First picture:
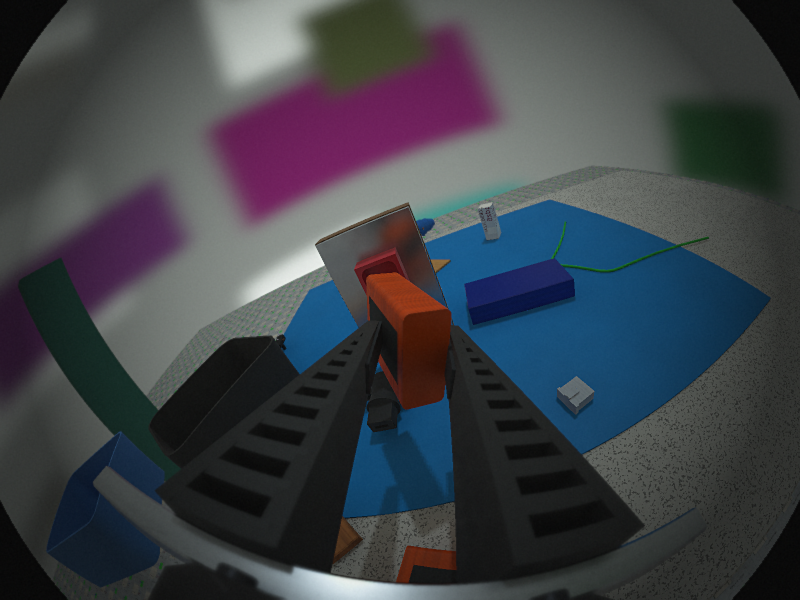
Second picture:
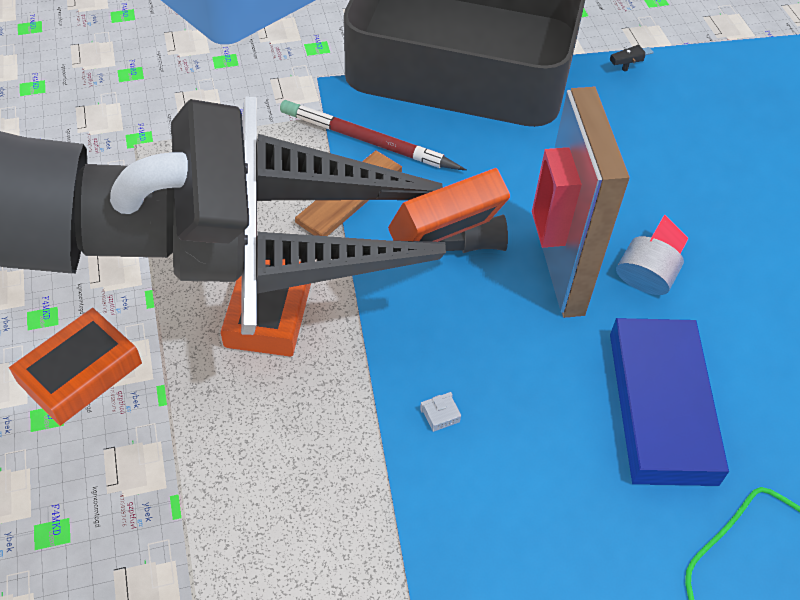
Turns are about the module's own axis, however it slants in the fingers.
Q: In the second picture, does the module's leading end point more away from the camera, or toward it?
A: Away
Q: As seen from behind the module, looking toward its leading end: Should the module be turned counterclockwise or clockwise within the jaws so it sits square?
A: Clockwise
